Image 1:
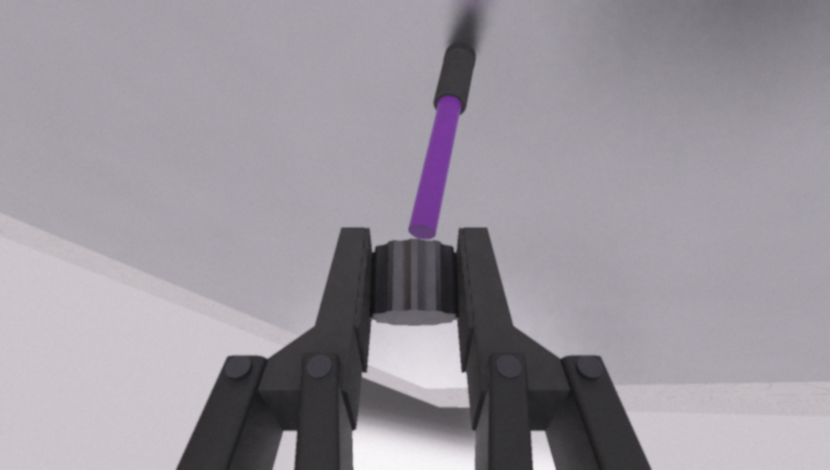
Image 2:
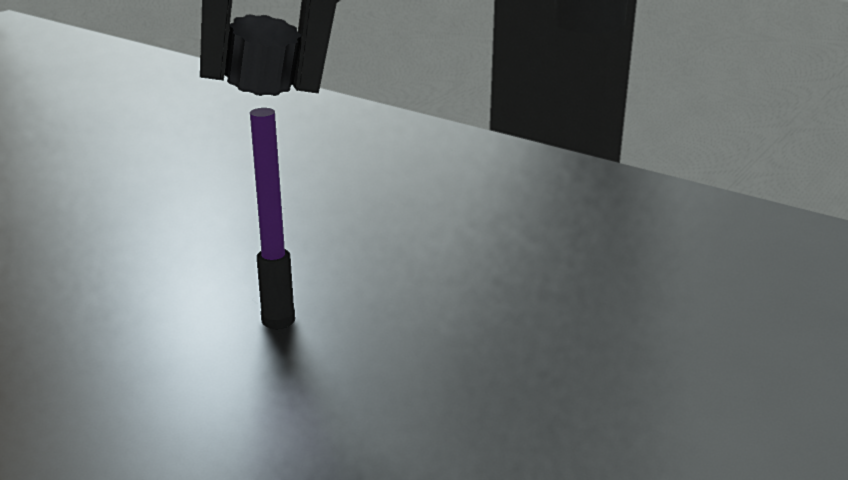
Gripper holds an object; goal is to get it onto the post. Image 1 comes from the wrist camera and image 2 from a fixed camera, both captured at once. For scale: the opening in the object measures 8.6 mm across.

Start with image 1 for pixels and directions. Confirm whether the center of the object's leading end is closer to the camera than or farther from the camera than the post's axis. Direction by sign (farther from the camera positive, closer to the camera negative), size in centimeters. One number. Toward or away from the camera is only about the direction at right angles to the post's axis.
-0.5
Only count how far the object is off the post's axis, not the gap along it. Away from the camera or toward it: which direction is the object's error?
Toward the camera.
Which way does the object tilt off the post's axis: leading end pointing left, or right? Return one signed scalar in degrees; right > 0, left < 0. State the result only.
-12
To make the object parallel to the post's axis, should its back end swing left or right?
left
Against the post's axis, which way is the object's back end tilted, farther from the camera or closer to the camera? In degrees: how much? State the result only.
farther, 9°
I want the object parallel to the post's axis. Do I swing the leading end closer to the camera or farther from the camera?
farther
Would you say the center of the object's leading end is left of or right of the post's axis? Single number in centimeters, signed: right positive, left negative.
-0.1
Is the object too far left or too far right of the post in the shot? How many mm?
Left, 1 mm
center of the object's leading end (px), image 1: (414, 253)
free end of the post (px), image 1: (421, 231)
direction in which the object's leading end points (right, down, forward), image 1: [0.00, -0.93, 0.37]
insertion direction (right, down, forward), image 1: [0.19, -0.84, 0.51]
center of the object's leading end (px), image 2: (259, 78)
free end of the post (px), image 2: (262, 112)
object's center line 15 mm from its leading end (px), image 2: (264, 37)
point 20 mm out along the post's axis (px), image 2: (257, 53)
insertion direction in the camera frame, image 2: [0.00, 0.88, 0.47]
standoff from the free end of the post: 1.0 cm
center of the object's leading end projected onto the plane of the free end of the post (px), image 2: (261, 107)
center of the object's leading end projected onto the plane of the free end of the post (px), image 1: (421, 223)
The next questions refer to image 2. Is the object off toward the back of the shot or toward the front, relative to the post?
Toward the back
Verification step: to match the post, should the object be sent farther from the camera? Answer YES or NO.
NO
